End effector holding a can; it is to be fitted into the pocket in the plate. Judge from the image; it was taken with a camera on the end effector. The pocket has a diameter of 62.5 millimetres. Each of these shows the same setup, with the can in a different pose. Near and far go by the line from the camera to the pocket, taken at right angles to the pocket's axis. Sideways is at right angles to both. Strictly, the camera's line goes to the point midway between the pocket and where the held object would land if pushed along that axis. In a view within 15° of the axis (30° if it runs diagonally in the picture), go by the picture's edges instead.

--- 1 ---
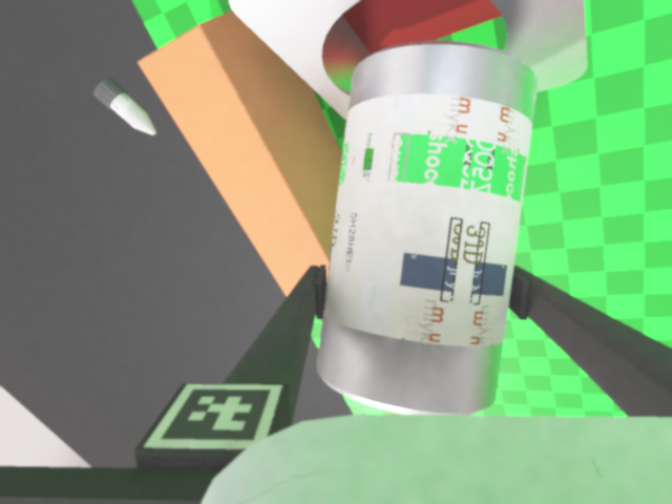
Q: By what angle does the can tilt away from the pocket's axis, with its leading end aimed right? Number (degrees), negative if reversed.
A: +10
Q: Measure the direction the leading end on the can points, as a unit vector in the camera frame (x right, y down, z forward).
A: [0.12, -0.99, -0.02]
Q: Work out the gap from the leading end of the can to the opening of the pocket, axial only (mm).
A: 9.3 mm

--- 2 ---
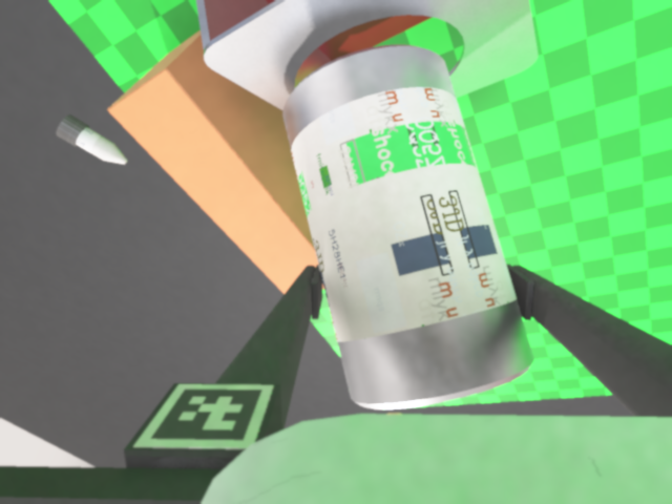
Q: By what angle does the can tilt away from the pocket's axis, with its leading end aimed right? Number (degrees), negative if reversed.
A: -3
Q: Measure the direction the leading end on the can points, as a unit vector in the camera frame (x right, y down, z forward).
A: [-0.24, -0.96, 0.14]
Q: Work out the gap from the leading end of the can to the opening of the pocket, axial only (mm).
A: 6.3 mm

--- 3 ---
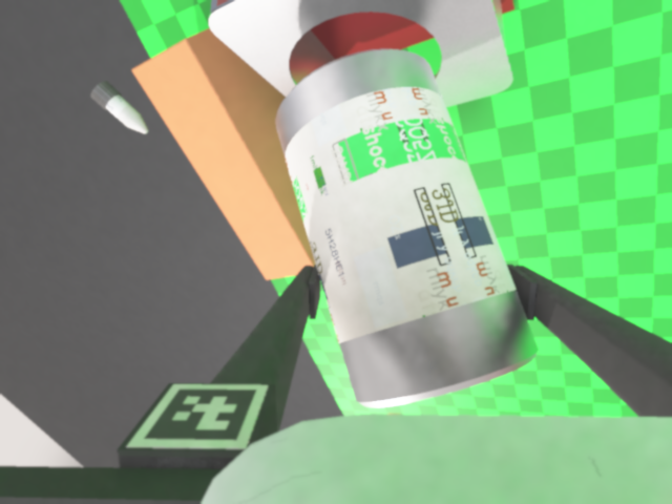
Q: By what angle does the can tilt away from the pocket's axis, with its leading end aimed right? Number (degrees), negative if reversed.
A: -17
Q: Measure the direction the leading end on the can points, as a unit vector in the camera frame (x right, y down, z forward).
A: [-0.28, -0.94, 0.20]
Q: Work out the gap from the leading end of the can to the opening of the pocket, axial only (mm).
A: 22.0 mm

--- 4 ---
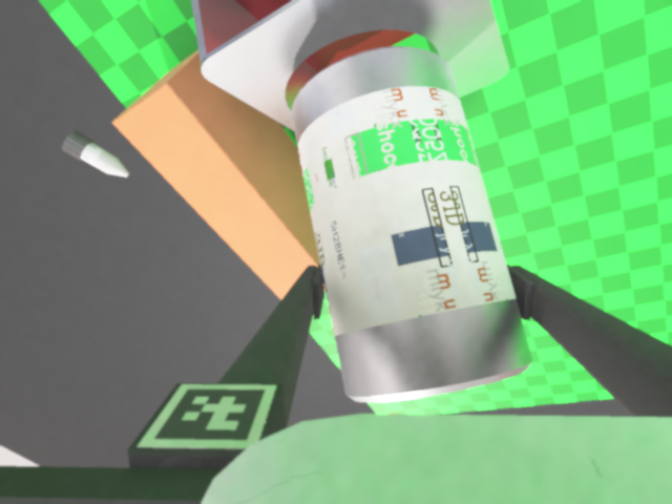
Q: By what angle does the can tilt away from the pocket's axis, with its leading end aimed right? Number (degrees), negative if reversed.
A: 0
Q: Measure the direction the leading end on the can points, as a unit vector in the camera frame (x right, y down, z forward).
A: [-0.19, -0.96, 0.20]
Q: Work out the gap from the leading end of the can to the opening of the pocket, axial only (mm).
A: 10.8 mm

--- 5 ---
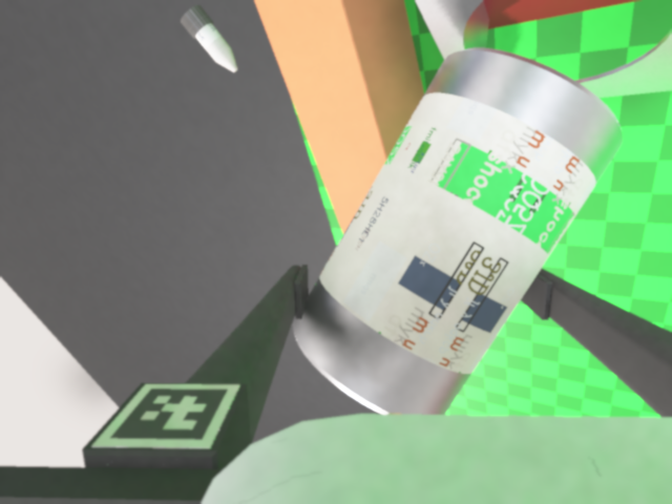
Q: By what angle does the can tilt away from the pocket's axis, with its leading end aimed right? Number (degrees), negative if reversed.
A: +26
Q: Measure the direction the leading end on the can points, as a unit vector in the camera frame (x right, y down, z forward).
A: [0.50, -0.86, -0.14]
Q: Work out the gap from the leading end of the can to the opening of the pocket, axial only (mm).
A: 23.8 mm

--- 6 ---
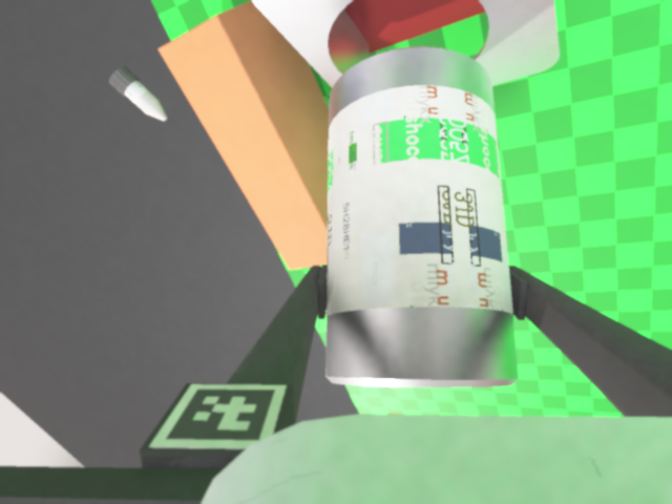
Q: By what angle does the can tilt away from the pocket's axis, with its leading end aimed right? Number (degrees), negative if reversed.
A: 0
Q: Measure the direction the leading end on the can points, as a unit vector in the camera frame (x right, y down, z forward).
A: [0.01, -0.97, 0.25]
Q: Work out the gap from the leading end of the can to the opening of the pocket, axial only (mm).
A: 23.5 mm

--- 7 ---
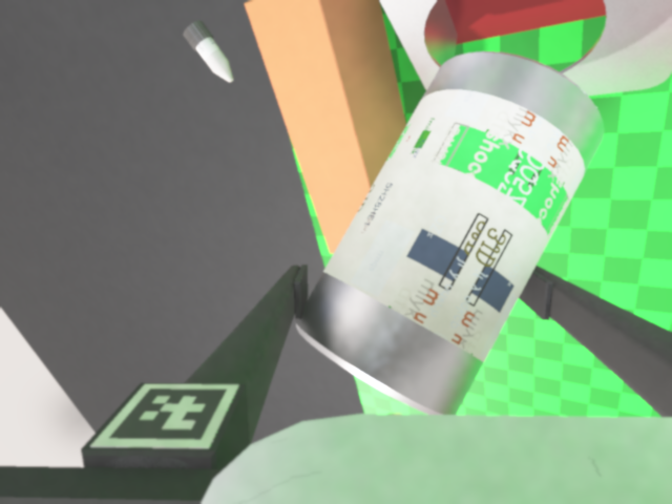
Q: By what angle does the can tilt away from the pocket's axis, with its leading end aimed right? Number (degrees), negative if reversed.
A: +20
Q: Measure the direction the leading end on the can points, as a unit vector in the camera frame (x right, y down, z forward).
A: [0.49, -0.87, 0.07]
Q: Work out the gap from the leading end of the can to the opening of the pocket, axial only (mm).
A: 29.8 mm

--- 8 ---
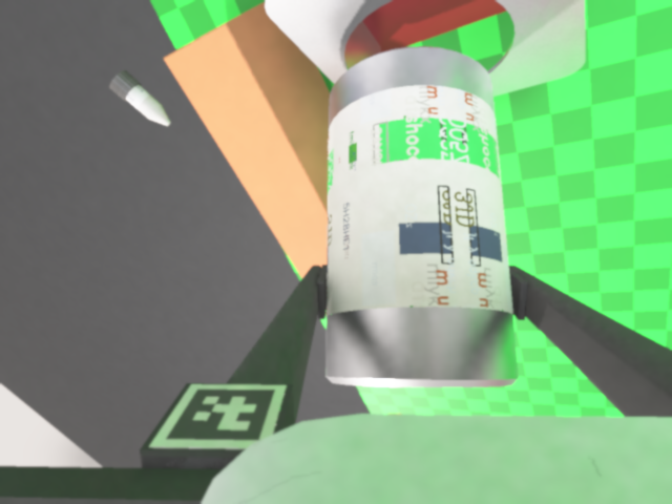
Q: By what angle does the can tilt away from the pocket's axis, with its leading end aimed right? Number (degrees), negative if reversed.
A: +1
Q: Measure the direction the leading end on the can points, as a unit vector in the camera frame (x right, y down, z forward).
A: [0.01, -0.97, 0.25]
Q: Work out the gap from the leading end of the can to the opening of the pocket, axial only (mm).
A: 15.1 mm
